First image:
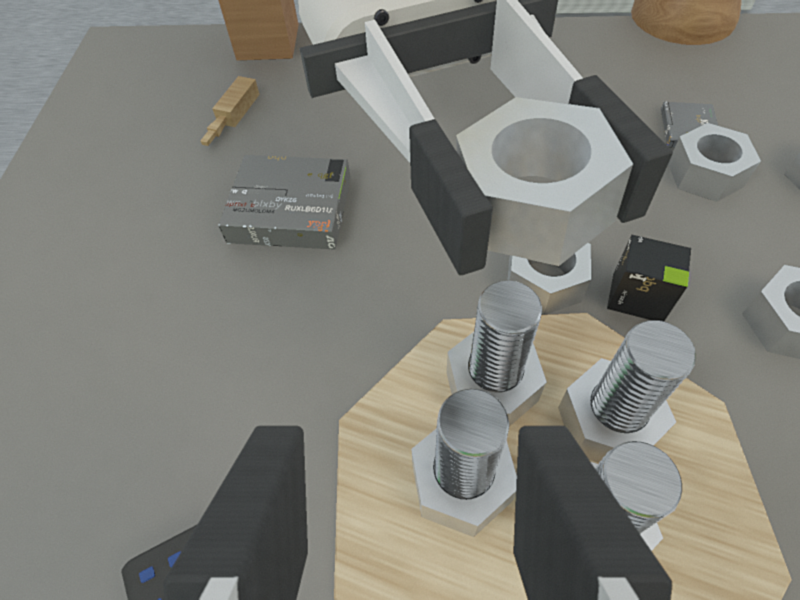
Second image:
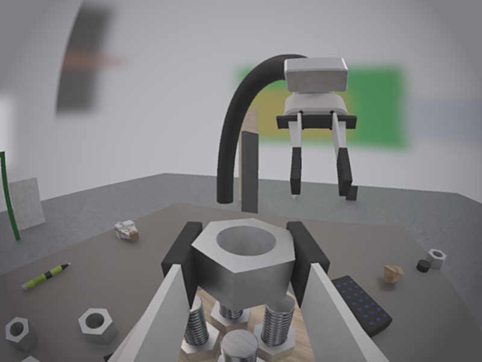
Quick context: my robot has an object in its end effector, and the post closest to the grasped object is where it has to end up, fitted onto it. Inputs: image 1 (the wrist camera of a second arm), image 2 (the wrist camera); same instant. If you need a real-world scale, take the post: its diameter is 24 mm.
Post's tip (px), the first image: [510, 305]
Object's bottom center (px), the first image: [533, 206]
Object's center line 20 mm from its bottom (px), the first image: [540, 150]
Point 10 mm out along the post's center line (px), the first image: [513, 289]
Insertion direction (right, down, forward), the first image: [0.04, 0.56, 0.83]
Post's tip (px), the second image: [239, 342]
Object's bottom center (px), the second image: [243, 276]
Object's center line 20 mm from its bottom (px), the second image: [246, 239]
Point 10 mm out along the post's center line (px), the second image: [239, 334]
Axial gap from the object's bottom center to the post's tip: 55.5 mm
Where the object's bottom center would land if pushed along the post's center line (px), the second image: [242, 339]
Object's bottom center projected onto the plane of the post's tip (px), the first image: [508, 312]

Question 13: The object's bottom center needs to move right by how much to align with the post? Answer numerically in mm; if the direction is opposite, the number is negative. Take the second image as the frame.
-2.0

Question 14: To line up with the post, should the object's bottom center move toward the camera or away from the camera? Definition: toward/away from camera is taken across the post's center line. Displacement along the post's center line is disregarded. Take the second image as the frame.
Toward

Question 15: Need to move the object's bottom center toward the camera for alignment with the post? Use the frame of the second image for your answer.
Yes

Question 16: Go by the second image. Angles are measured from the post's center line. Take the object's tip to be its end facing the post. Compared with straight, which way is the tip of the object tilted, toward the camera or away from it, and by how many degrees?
Away from the camera, 2.4°
